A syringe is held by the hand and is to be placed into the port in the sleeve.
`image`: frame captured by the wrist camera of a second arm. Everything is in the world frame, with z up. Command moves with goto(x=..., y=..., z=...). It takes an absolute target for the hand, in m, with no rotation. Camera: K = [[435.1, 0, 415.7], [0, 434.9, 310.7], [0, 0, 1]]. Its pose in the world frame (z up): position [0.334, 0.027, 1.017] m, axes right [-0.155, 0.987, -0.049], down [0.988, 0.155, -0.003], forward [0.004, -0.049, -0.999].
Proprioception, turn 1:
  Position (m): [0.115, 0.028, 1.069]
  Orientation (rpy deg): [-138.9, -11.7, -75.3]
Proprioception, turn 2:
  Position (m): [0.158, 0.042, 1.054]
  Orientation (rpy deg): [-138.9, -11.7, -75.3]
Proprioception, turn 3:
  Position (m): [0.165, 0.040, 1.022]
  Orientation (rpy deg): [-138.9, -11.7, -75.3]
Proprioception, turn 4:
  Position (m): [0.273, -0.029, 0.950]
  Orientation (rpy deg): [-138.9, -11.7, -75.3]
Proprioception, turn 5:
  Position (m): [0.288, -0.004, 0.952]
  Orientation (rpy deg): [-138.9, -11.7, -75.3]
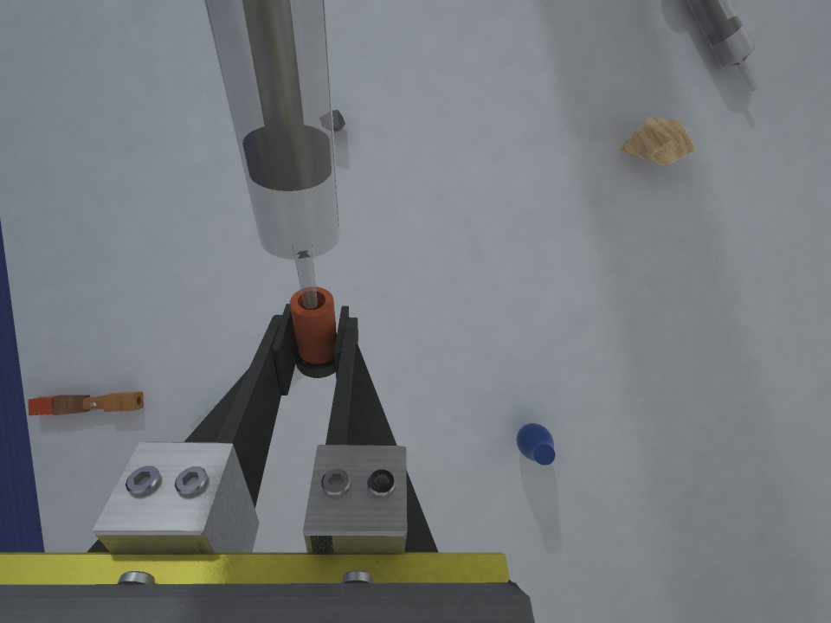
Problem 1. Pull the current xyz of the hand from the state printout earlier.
[0.288, -0.004, 0.952]

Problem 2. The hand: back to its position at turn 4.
goto(x=0.273, y=-0.029, z=0.950)

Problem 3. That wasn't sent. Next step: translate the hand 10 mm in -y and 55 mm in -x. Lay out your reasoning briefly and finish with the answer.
Now at [0.288, -0.004, 0.952]
Move by [-0.055, -0.010, 0.000]
x: 0.288 - 0.055 = 0.233
y: -0.004 - 0.010 = -0.014
z: 0.952 + 0.000 = 0.952
=> goto(x=0.233, y=-0.014, z=0.952)

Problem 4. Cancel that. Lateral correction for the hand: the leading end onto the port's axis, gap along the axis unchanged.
goto(x=0.287, y=-0.004, z=0.951)
